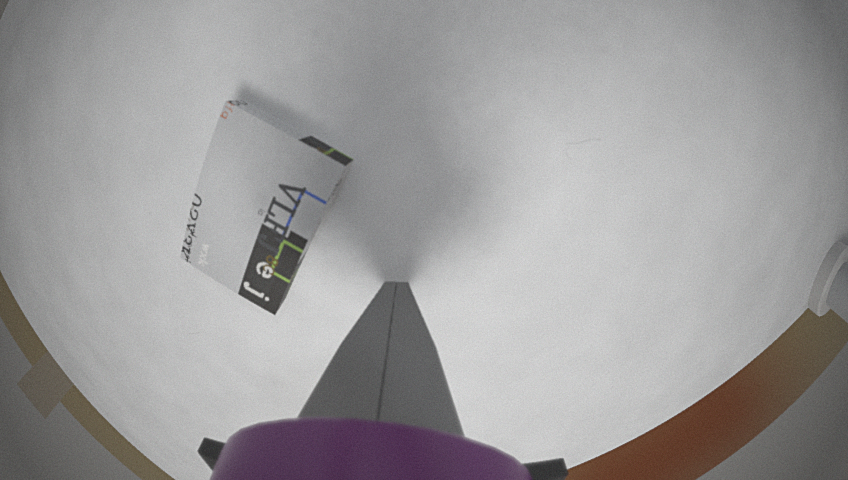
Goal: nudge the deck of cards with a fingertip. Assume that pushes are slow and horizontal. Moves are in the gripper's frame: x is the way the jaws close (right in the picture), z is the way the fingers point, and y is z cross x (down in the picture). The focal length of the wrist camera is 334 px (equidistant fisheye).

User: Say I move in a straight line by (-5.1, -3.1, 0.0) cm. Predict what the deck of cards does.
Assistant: It slides along with almost no turn.
